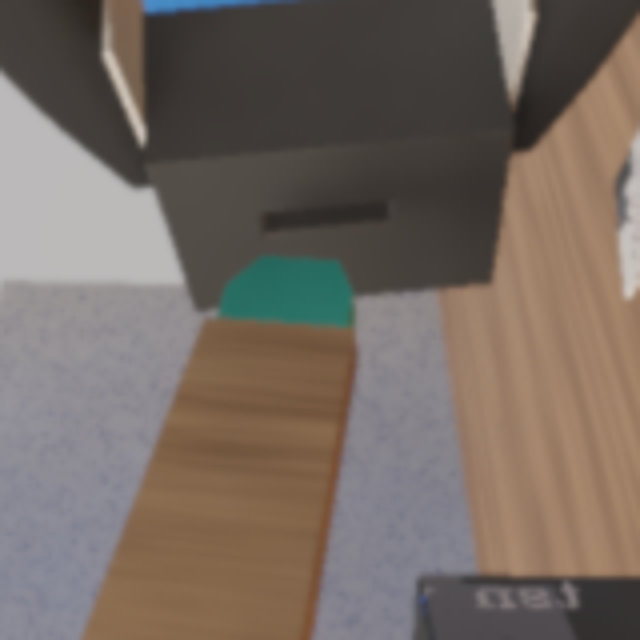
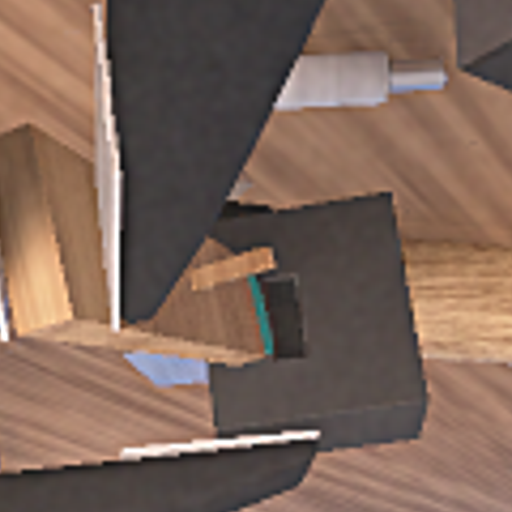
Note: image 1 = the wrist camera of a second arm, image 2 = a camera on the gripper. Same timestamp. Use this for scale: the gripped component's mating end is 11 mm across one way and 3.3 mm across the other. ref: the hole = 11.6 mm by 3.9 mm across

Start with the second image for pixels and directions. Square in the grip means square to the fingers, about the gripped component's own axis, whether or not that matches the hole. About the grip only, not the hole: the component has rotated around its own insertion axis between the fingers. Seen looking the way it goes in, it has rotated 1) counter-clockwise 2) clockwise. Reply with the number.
1
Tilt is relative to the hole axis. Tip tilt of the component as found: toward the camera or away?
As found, the tip is tilted 16° away from the camera.
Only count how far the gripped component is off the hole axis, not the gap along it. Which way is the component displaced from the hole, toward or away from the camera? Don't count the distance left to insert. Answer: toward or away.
toward
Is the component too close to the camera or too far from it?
Too close
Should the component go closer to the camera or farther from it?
Farther
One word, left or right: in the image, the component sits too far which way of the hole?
left
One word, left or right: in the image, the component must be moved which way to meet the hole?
right
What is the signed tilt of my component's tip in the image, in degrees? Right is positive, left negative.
15°
